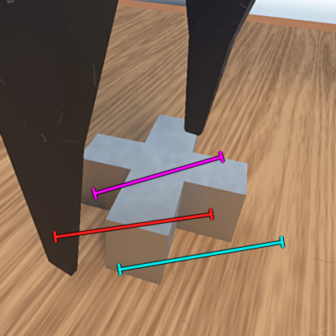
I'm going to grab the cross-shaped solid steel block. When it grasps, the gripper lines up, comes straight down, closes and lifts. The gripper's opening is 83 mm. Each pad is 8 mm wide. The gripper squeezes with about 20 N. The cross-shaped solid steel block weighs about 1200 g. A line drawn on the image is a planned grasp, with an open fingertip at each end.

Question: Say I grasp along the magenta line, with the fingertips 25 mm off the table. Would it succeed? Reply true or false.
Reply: true
